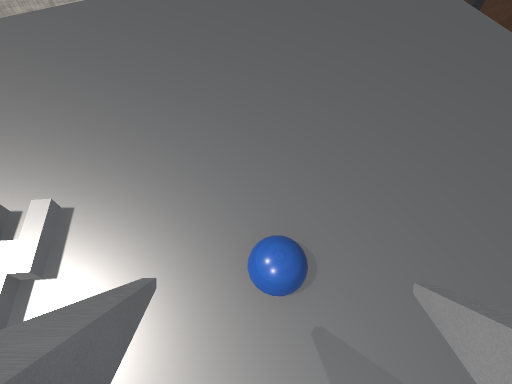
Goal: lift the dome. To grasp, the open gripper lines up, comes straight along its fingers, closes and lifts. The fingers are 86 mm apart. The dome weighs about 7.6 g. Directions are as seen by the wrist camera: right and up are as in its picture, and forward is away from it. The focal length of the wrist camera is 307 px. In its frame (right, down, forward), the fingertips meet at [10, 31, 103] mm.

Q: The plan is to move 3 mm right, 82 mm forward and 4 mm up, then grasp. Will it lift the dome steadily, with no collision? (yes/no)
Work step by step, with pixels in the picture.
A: Open fingertips: [204, 235] and [348, 238]
Their height above the table: 11 mm
Way in: clear.
The fingers overlap it by 10 mm from their tips.
They meet a corner or a slope.
That's too steep for friction to hold.
Answer: no

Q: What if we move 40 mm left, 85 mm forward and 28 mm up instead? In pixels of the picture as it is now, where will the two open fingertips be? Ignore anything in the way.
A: [136, 195] and [276, 198]

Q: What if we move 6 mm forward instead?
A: [162, 277] and [404, 282]

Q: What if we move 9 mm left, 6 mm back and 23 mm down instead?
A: [120, 360] and [393, 365]
